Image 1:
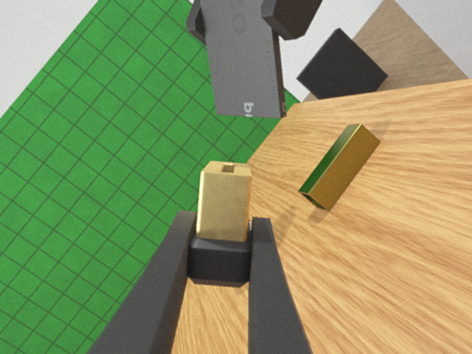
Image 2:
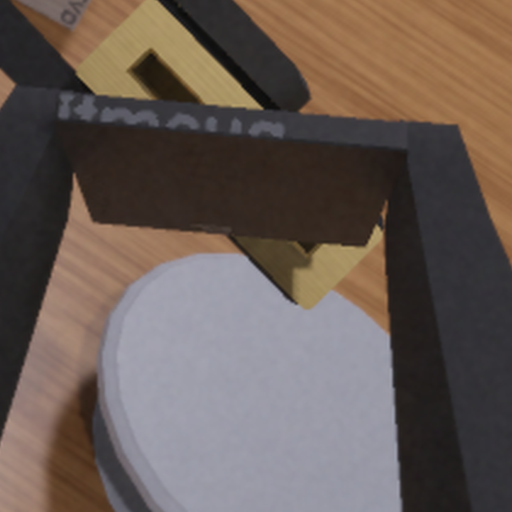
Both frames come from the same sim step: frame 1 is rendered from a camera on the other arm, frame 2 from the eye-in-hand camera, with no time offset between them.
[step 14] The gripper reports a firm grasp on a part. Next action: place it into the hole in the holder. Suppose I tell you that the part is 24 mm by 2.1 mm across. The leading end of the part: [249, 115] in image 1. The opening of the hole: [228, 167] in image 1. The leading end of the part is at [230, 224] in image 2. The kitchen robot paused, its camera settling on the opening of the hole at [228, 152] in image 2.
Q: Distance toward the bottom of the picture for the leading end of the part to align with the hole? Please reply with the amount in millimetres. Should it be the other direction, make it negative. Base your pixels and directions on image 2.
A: -6

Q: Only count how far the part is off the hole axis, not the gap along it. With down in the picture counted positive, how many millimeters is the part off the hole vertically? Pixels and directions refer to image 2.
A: 6 mm

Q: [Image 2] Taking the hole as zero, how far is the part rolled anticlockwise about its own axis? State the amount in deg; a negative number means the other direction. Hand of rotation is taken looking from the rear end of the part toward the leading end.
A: 40.6

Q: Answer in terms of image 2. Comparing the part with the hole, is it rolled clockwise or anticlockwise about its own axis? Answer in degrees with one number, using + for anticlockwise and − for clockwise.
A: 40.6

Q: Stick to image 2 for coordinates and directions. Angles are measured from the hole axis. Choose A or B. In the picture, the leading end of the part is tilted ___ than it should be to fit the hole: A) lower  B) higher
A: A

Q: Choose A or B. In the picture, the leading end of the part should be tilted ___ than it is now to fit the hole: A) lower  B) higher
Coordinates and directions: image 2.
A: B

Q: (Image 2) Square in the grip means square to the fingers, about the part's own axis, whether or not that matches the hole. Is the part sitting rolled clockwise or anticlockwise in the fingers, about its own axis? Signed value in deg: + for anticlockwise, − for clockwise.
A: 0.0
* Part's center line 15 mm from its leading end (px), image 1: [241, 54]
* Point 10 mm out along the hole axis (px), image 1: [231, 126]
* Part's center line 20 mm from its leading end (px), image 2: [231, 166]
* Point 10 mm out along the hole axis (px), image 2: [227, 155]
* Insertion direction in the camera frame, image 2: [0.00, 0.08, 1.00]
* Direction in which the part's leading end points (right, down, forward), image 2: [-0.01, 0.36, 0.93]
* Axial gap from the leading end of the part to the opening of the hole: 13 mm
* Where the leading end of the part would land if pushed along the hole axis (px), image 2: [231, 214]
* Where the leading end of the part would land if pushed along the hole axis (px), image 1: [244, 167]
